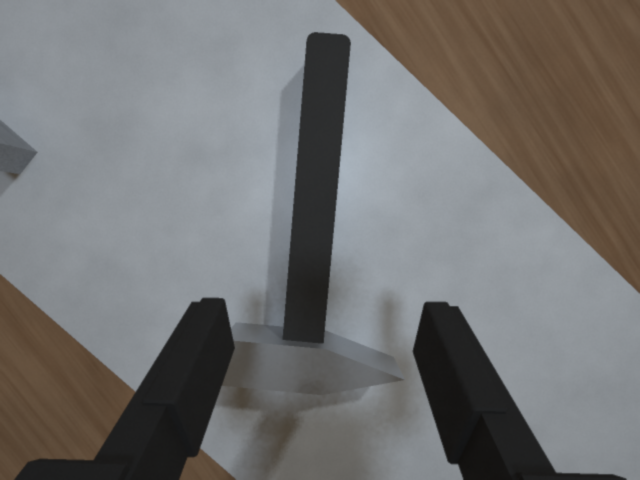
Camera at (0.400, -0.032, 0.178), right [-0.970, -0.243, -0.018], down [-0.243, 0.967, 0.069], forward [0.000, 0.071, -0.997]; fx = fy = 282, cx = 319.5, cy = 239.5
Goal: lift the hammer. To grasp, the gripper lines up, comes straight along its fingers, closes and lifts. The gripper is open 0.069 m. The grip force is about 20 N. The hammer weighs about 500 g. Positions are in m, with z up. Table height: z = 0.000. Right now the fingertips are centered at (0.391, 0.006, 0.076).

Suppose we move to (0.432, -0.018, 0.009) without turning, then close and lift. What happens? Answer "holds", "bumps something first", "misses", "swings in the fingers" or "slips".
bumps something first

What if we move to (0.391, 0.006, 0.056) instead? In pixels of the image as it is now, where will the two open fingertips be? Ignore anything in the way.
(245, 307) and (402, 310)

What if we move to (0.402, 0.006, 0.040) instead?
(232, 292) and (371, 294)

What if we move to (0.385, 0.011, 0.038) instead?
(263, 309) and (400, 312)

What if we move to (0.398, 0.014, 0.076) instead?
(207, 341) and (392, 345)

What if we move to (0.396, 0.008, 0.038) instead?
(244, 298) and (380, 300)

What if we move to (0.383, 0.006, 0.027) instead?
(275, 294) and (401, 296)
